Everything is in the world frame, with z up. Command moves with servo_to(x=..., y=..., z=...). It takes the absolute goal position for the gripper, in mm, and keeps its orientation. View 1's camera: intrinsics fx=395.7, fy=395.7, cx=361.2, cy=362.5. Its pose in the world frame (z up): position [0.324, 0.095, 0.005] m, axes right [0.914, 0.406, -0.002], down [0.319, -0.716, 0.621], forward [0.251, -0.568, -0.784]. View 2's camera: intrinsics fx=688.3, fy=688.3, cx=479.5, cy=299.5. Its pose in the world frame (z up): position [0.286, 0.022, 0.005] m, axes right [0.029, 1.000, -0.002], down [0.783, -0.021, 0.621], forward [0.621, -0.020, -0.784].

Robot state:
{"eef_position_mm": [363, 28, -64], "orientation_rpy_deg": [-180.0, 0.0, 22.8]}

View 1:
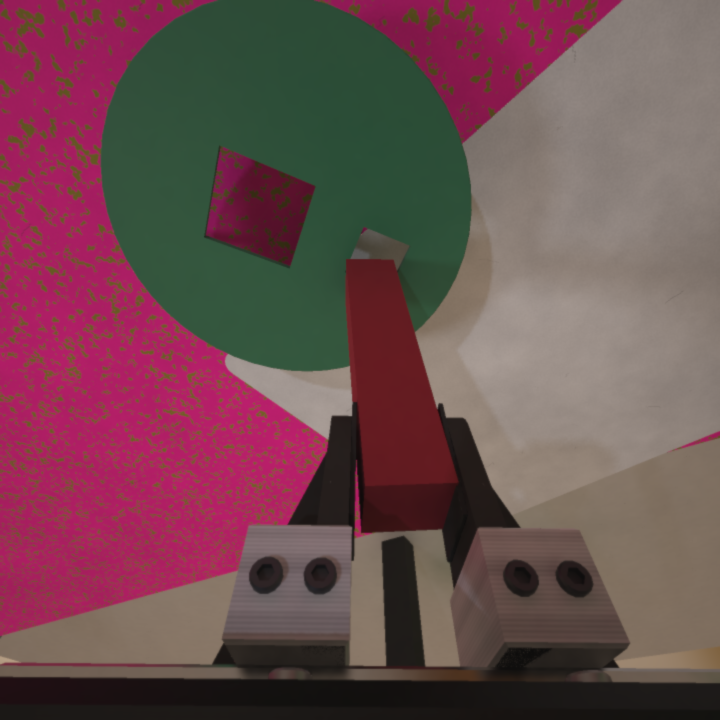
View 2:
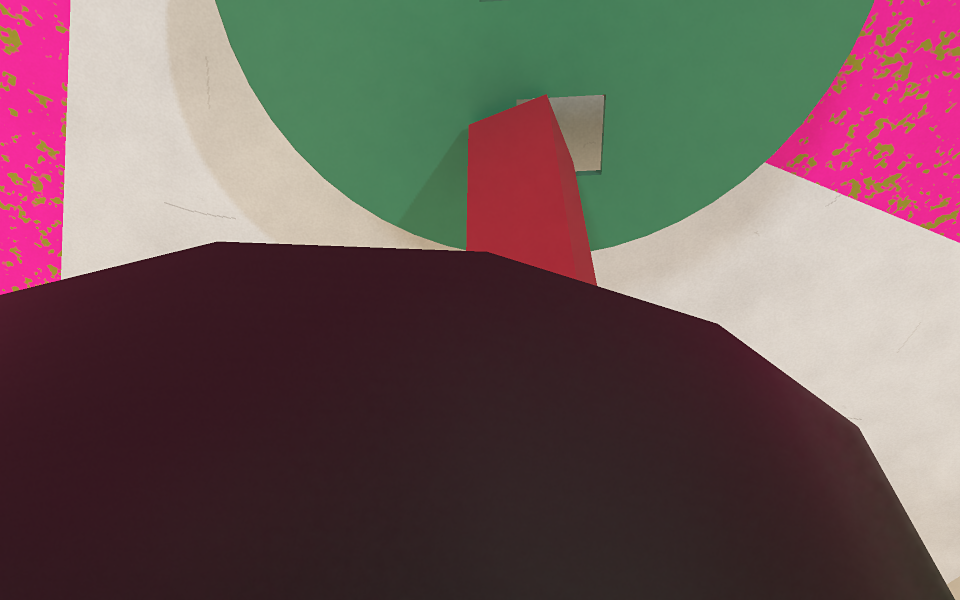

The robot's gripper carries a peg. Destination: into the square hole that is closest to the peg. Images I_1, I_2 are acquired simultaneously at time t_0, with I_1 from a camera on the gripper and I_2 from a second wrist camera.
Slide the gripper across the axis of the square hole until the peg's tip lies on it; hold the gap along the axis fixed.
servo_to(x=363, y=37, z=-64)
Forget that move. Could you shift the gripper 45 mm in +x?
servo_to(x=408, y=28, z=-64)
